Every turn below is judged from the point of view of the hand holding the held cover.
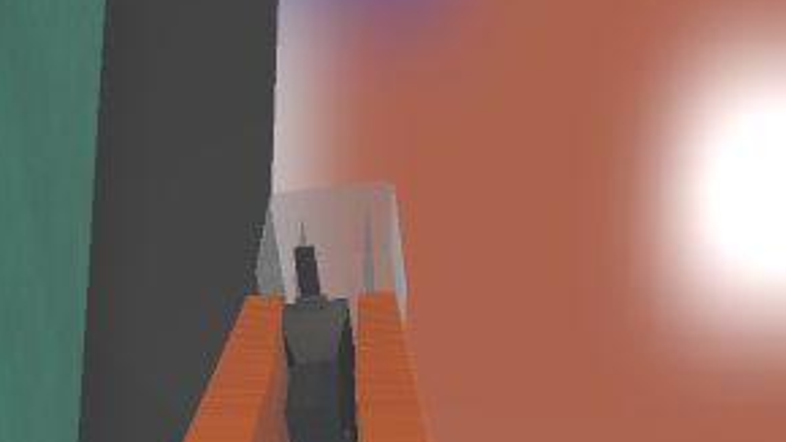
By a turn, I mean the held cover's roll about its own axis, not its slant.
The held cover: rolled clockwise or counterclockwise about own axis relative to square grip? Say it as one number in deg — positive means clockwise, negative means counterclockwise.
-4.7
